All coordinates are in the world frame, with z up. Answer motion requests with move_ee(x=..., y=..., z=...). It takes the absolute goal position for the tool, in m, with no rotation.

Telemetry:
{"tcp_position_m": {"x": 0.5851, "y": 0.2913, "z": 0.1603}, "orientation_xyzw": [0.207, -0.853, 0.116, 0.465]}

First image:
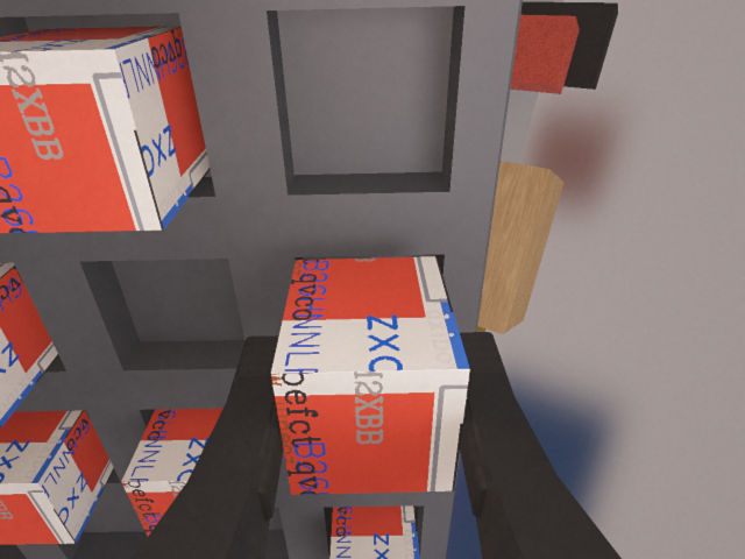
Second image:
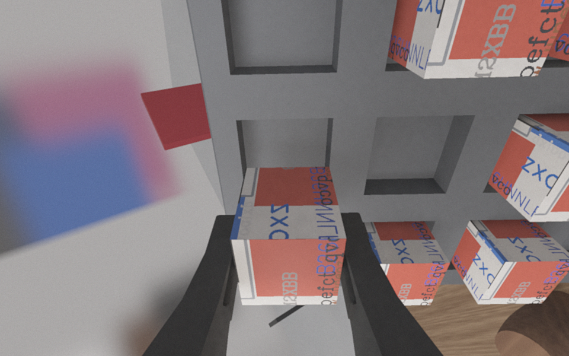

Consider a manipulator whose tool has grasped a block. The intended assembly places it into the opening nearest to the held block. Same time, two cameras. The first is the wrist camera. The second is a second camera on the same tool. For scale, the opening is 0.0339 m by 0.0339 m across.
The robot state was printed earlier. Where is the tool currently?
{"x": 0.5851, "y": 0.2913, "z": 0.1603}

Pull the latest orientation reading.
[0.207, -0.853, 0.116, 0.465]

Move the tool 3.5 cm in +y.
move_ee(x=0.5851, y=0.3263, z=0.1603)
